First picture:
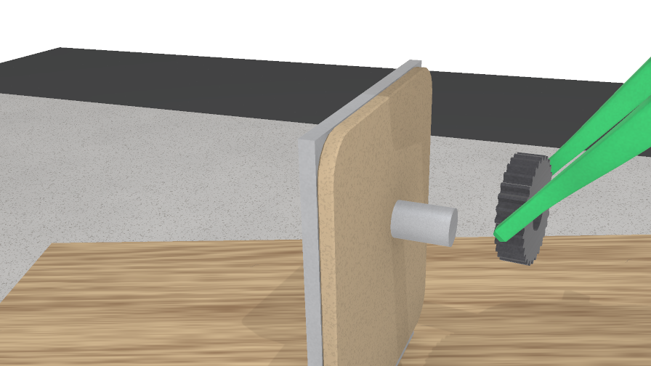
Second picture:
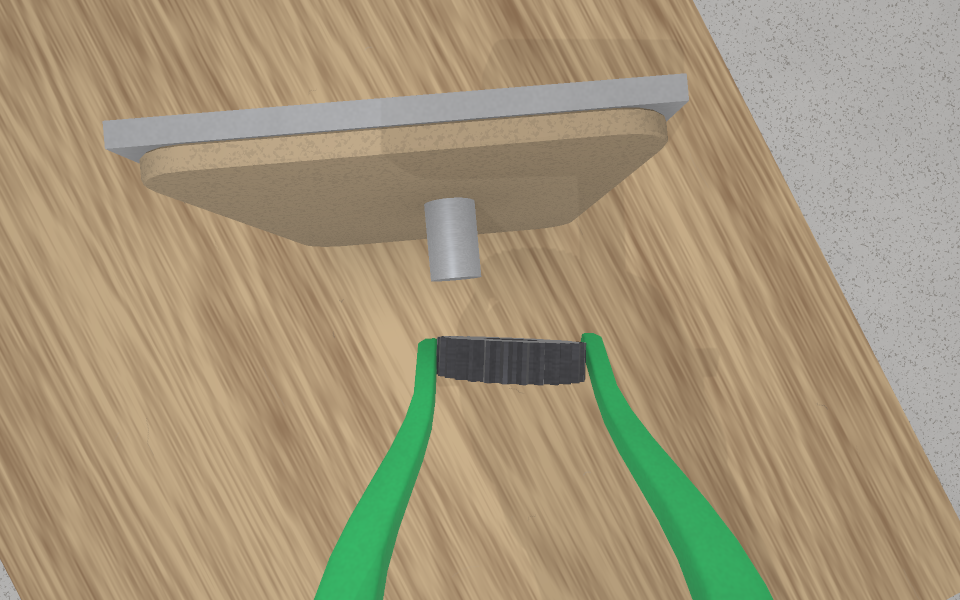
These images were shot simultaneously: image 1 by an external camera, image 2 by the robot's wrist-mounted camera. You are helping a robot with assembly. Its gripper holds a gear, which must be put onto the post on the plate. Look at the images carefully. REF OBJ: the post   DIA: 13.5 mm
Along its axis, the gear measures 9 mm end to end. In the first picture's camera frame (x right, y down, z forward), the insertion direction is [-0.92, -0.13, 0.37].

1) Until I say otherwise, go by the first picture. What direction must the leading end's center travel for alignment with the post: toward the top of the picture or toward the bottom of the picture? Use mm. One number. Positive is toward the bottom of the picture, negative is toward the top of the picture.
+10.1
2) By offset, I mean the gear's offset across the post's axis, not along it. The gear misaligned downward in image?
No
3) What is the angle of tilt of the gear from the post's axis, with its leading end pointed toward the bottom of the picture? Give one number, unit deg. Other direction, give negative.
-1
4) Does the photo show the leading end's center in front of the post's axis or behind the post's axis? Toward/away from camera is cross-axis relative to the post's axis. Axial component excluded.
behind
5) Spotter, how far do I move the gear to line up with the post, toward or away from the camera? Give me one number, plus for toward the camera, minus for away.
+9.4 mm
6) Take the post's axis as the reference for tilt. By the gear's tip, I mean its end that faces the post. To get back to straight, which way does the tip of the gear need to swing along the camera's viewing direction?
Toward the camera
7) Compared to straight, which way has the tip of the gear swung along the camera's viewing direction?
Away from the camera
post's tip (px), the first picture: x=453, y=227
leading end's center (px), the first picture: x=511, y=206
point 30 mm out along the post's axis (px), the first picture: x=544, y=241
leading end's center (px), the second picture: x=511, y=339
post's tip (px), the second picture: x=456, y=278
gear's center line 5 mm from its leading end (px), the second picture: x=510, y=358
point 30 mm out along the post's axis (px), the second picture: x=466, y=391
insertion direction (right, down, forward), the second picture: [-0.09, -1.00, 0.01]
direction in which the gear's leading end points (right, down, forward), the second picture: [0.04, -1.00, 0.05]
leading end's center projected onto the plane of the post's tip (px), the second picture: x=505, y=273
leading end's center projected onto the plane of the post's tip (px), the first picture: x=462, y=199
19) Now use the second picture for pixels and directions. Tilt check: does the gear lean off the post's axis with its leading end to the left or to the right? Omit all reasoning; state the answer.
right
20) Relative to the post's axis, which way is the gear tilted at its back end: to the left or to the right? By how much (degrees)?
7° left
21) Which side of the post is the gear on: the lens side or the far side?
the lens side
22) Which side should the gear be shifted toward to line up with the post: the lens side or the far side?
the far side
